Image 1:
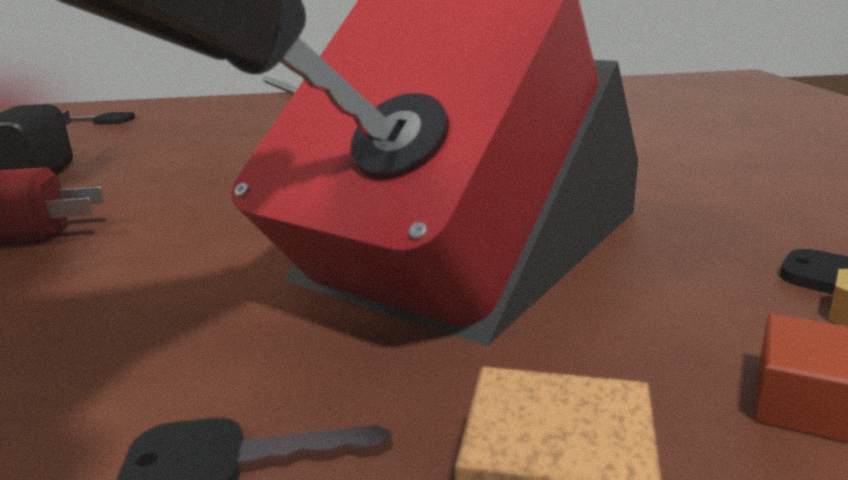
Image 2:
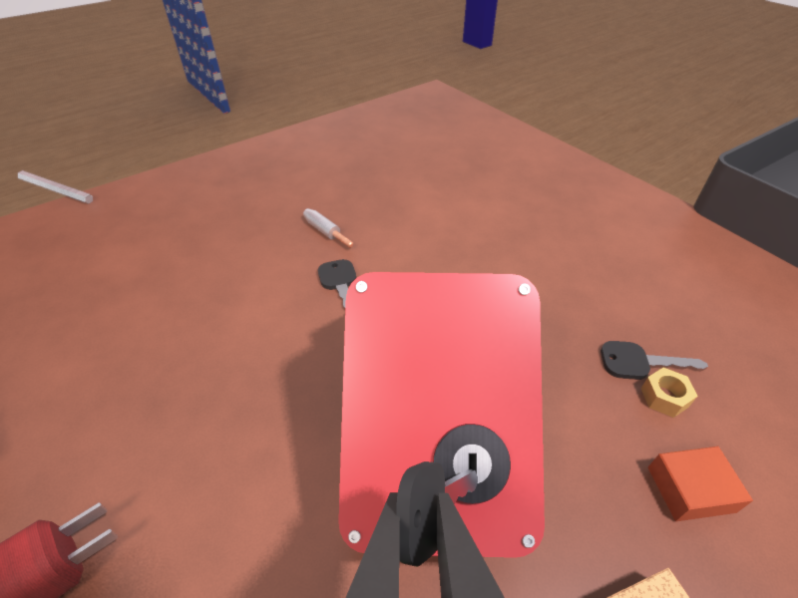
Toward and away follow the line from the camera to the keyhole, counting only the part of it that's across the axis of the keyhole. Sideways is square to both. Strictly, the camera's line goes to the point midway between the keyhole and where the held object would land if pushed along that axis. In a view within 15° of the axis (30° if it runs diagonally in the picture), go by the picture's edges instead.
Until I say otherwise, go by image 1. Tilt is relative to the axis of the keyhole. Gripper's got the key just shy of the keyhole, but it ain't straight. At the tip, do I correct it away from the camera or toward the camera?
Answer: Away

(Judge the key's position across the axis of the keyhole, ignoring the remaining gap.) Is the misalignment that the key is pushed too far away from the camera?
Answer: No

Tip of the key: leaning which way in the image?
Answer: Right

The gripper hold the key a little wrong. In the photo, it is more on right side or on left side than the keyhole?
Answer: Left side
